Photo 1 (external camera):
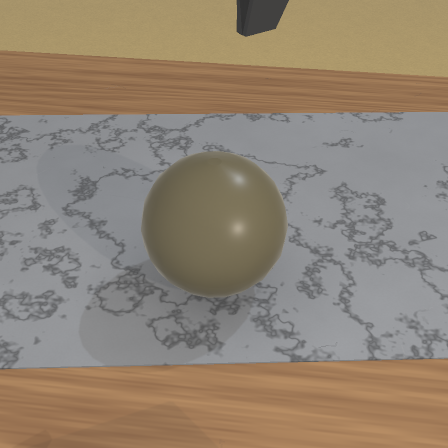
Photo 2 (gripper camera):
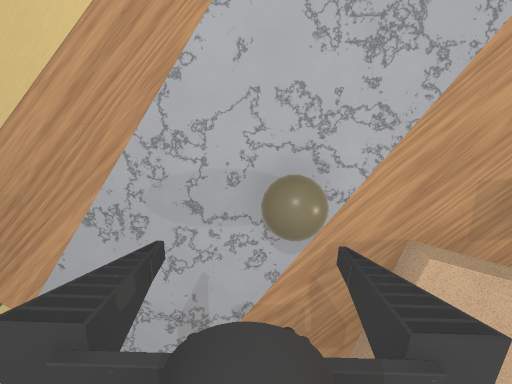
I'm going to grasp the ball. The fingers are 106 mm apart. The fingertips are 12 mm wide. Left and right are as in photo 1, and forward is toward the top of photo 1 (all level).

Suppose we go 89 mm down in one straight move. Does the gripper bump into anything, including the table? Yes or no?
Yes
